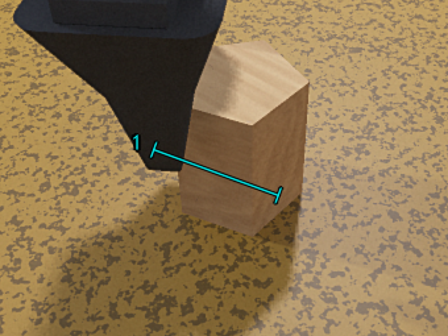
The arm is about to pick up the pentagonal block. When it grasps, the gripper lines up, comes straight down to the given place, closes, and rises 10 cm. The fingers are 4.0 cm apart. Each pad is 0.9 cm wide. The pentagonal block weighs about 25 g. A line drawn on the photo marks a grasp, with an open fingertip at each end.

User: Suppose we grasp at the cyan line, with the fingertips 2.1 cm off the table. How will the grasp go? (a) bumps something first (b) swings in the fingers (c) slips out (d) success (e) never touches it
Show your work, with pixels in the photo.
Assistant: Open fingertips: (153, 149) and (278, 195)
Way in: clear.
The fingers overlap it by 2.3 cm from their tips.
Width at the pads: 2.8 cm
Once gripped, the pads press on it about 20° from head-on.
Weight: about 25 g
Center of mass: (237, 136), 1.5 cm horizontally from the middle of where it's gripped
The pads can hold that.
Answer: d
